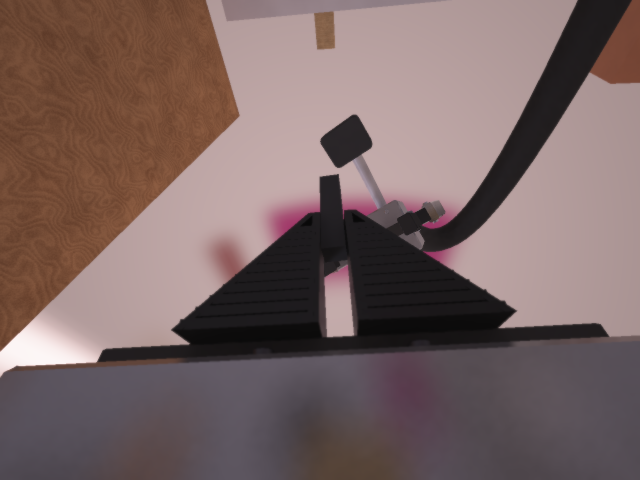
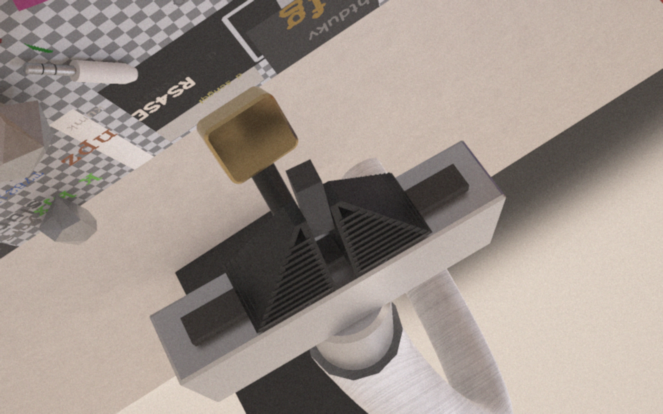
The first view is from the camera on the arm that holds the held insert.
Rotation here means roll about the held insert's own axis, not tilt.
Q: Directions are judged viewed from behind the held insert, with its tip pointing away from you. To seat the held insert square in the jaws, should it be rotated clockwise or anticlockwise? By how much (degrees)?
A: 4° clockwise
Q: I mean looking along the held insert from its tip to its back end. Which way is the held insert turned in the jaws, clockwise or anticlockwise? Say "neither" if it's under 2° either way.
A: Clockwise
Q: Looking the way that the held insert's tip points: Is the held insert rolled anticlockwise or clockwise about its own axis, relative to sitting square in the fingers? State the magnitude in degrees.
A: 4° anticlockwise
